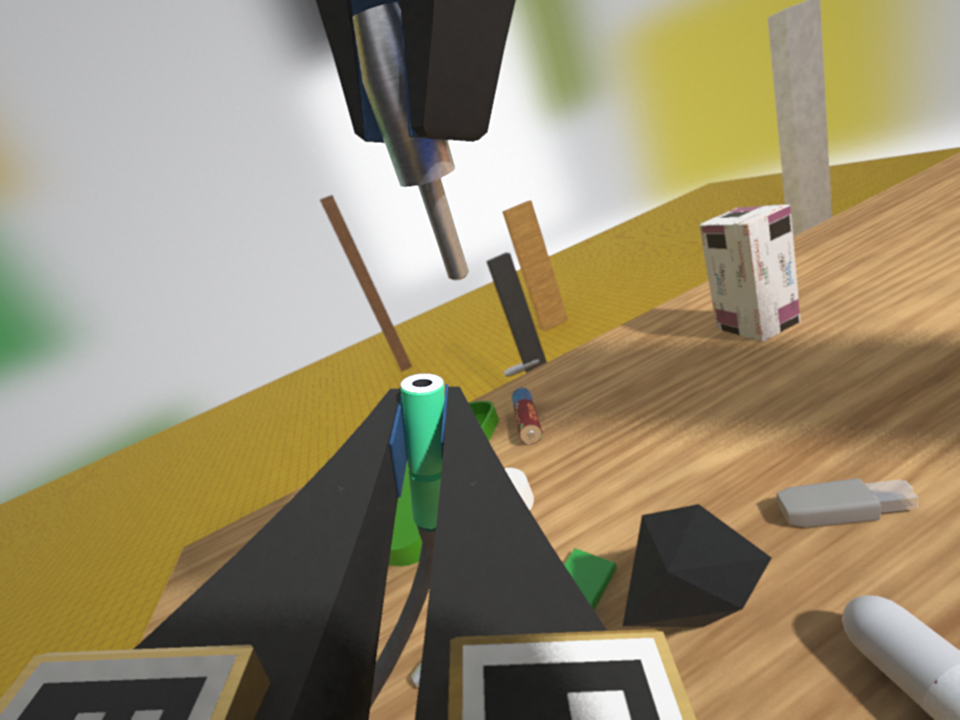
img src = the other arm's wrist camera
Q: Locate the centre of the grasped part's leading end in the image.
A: [459, 276]

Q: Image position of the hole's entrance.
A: [422, 383]

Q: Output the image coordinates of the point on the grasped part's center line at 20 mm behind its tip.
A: [423, 162]

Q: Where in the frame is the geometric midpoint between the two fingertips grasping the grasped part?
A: [421, 141]

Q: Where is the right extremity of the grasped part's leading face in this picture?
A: [466, 274]

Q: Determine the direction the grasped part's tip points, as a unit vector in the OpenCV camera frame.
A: [0.25, 0.78, 0.58]

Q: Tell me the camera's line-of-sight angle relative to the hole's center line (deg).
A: 64°

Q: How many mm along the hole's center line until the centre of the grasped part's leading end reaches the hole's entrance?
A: 20.6 mm

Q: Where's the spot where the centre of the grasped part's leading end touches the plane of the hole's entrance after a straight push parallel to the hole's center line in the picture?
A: [462, 378]

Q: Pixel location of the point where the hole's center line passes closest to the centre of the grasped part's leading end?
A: [414, 279]

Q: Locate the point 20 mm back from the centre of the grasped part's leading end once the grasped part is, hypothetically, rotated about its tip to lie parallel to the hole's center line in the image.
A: [455, 155]

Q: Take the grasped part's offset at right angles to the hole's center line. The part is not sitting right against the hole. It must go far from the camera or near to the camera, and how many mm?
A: Near to the camera, by 1.0 mm.

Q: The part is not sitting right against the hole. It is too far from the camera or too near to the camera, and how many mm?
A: Too far from the camera, by 1.0 mm.

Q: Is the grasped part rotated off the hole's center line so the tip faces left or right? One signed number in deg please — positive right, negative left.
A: 15

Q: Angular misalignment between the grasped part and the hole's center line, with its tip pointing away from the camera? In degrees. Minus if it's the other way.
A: 12
